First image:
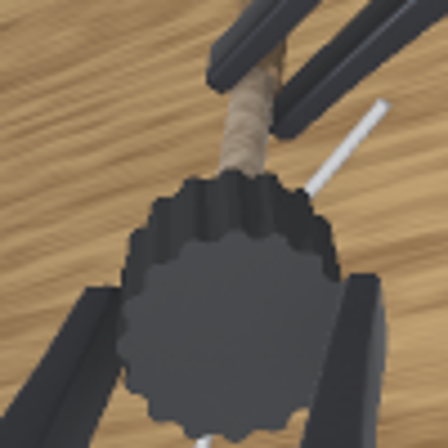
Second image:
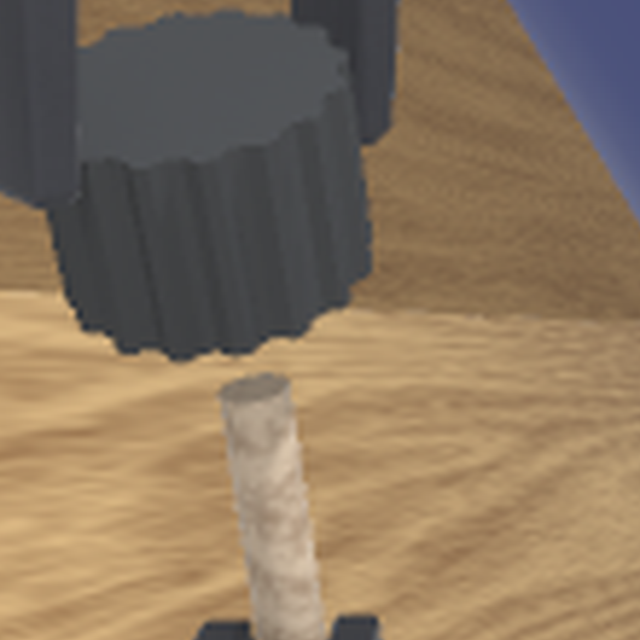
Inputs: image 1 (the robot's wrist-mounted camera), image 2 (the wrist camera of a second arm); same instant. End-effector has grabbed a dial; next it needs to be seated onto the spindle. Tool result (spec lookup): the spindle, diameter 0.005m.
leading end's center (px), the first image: (231, 266)
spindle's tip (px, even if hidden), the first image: (236, 202)
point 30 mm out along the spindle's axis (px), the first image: (207, 395)
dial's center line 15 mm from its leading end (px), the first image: (235, 336)
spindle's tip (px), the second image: (254, 388)
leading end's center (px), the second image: (222, 269)
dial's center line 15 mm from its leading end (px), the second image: (188, 86)
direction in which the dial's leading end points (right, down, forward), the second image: [0.03, 0.86, 0.51]
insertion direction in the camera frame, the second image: [0.07, 0.95, 0.30]
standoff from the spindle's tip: 8.8 mm
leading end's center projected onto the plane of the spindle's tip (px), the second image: (239, 382)
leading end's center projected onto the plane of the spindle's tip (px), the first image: (238, 215)

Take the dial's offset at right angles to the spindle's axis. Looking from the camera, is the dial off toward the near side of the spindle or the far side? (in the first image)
Far side

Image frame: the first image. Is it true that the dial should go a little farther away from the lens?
No

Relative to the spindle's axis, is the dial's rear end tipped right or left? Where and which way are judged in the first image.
right

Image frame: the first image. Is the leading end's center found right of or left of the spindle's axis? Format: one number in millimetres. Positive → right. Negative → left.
+0.4

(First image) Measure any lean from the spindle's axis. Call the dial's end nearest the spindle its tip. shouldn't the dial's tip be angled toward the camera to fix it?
yes
